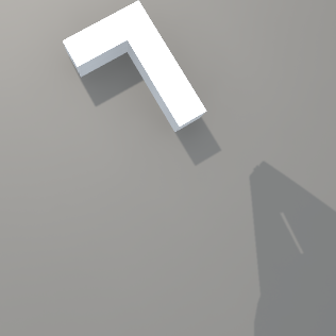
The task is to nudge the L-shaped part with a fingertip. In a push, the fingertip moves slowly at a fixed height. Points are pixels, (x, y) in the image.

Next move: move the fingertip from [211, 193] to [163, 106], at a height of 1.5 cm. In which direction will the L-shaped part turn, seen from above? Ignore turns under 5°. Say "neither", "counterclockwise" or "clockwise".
neither
